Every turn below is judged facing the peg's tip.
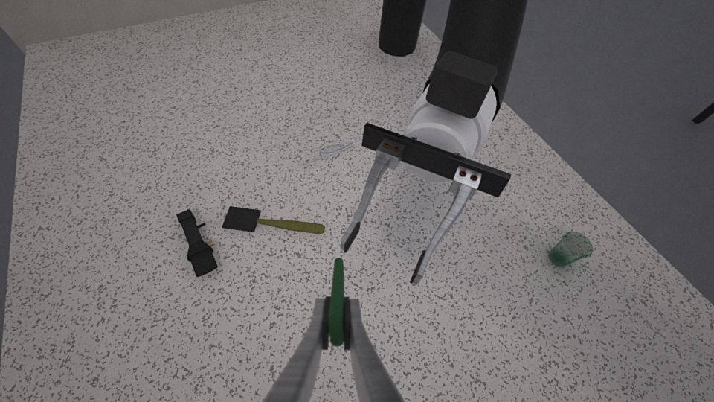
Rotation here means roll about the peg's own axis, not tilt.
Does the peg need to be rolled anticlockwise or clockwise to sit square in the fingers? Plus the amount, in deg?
anticlockwise, 7°
